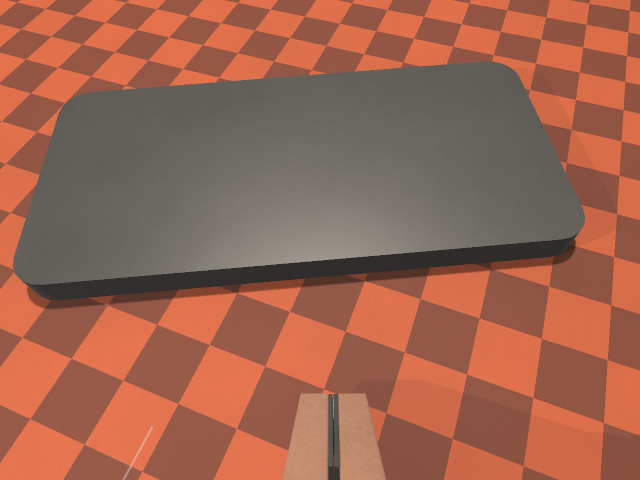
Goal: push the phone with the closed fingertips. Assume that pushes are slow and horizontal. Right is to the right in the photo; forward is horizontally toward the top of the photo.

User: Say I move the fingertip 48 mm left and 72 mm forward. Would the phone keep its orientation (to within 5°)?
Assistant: No

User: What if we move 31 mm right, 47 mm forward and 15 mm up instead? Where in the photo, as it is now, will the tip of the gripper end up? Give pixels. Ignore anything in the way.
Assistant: (462, 191)
